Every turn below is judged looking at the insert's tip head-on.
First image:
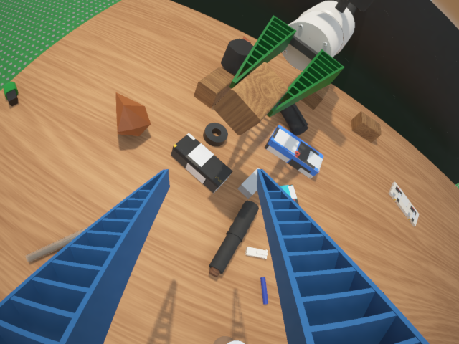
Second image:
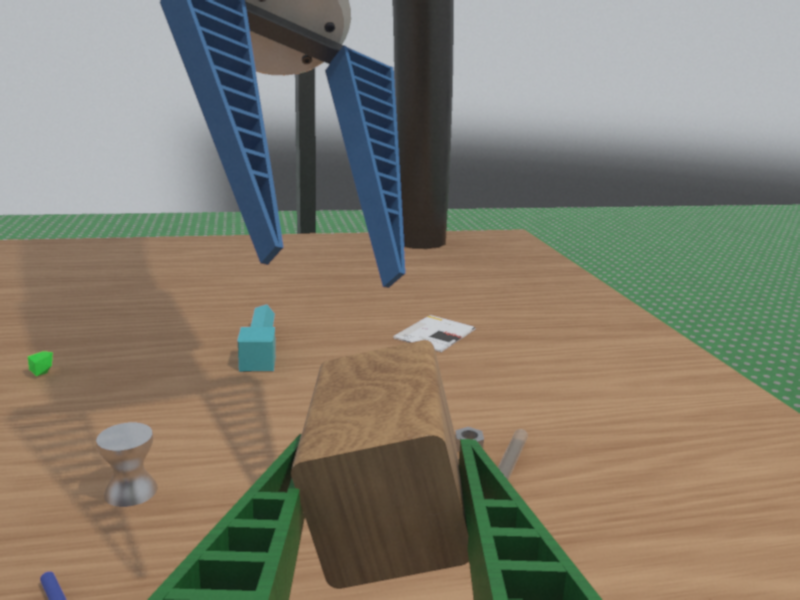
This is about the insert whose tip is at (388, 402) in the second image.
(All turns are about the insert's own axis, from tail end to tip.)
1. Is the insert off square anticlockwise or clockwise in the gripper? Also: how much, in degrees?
15 degrees clockwise
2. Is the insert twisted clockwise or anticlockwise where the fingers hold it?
Clockwise
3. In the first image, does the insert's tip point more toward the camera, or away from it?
Toward
